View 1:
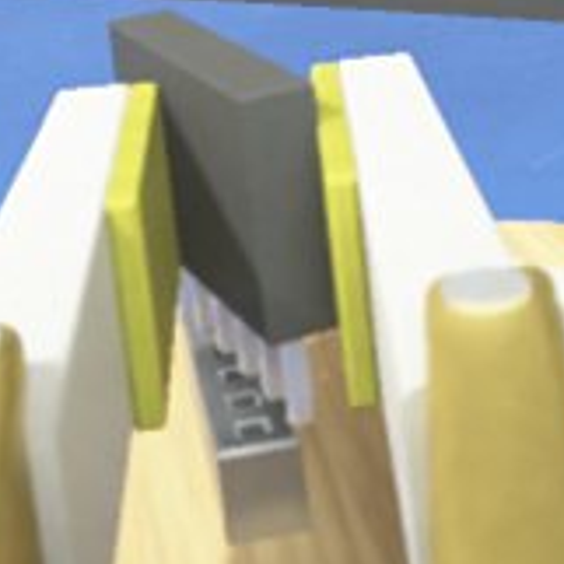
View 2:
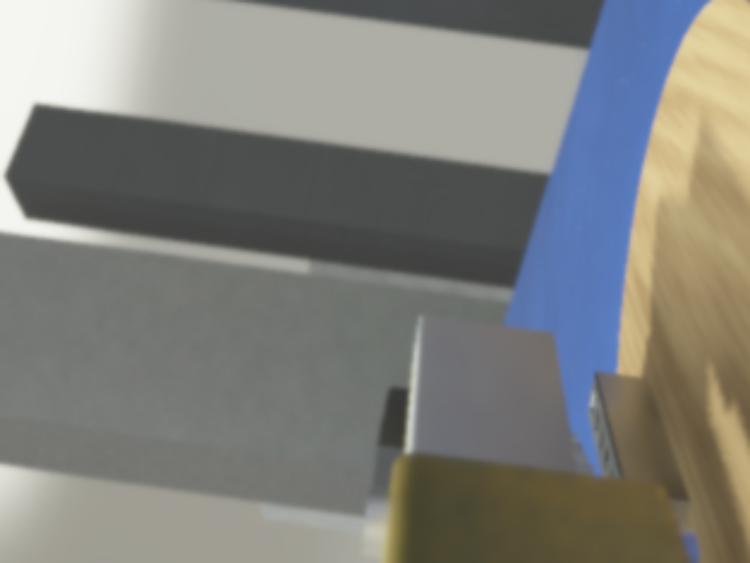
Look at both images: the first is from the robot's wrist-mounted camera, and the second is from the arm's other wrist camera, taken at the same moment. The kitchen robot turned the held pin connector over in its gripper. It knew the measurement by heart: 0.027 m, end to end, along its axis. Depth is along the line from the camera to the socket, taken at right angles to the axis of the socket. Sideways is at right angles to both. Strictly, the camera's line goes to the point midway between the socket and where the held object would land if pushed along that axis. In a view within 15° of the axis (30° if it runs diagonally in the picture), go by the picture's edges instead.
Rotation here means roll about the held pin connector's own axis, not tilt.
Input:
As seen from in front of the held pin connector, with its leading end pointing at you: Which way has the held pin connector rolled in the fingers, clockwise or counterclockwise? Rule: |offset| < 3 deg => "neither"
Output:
Clockwise
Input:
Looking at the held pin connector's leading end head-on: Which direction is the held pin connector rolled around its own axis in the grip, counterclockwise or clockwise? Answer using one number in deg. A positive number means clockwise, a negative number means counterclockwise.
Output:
22
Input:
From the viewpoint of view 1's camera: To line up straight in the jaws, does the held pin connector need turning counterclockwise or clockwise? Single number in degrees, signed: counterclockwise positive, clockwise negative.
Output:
-22
